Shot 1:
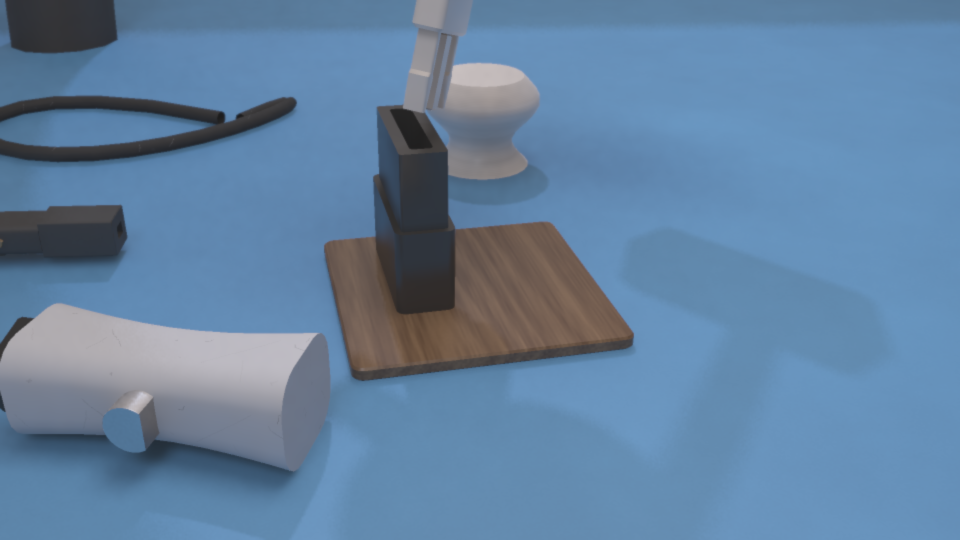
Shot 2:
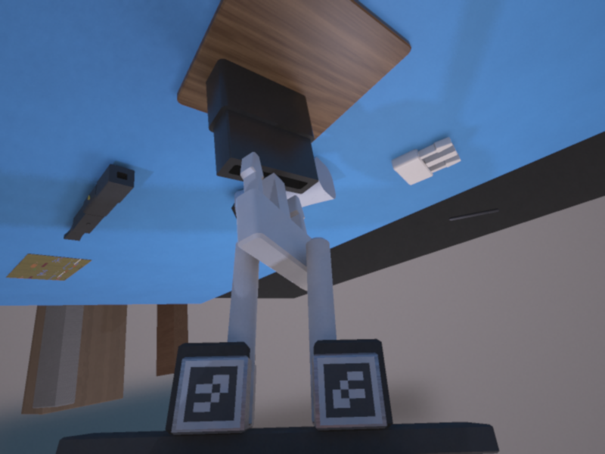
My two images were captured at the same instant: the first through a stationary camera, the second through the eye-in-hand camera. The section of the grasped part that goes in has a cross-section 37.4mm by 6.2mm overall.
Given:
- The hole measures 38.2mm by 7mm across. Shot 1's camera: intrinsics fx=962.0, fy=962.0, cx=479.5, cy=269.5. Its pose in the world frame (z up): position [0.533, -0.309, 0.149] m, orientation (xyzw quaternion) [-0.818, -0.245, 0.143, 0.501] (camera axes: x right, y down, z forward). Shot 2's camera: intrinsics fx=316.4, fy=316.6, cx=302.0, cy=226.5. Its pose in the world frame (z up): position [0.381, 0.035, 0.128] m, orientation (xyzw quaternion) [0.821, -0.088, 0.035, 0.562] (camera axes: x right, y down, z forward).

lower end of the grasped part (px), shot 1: (424, 108)
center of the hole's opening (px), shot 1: (410, 127)
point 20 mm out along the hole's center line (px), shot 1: (408, 62)
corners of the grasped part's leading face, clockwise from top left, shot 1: (402, 108), (426, 103), (444, 108), (422, 113)
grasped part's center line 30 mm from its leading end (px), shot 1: (445, 7)
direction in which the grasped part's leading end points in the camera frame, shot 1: [-0.21, 0.95, 0.23]
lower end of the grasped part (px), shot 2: (273, 180)
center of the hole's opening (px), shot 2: (270, 178)
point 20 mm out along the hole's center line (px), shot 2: (276, 219)
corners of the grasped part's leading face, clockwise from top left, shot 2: (241, 159), (253, 151), (299, 199), (288, 205)
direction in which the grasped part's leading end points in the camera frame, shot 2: [-0.16, -0.76, 0.63]
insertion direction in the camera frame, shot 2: [-0.16, -0.92, 0.36]
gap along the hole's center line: 5 mm
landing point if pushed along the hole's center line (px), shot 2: (271, 171)
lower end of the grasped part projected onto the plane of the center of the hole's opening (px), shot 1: (425, 123)

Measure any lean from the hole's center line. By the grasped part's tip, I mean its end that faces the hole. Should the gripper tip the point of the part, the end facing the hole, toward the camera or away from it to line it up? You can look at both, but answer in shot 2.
Toward the camera

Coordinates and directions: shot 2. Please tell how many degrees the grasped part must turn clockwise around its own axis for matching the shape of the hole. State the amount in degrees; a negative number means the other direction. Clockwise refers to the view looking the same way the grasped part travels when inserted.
-24

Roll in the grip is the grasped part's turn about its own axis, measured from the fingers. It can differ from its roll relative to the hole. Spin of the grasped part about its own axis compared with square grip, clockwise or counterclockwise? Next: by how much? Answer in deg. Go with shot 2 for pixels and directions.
counterclockwise, 32°

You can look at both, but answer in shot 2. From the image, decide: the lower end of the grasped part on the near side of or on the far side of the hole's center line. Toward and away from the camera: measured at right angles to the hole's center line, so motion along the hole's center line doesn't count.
near side

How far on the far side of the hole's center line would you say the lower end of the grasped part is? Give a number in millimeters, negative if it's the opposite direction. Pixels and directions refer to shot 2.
-6

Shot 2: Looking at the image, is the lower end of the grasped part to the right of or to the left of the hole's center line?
right

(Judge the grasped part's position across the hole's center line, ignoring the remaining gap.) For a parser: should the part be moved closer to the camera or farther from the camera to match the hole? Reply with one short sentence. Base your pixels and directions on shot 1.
It should be moved closer to the camera.

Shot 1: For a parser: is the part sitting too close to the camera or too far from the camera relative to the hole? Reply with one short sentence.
It is too far from the camera.
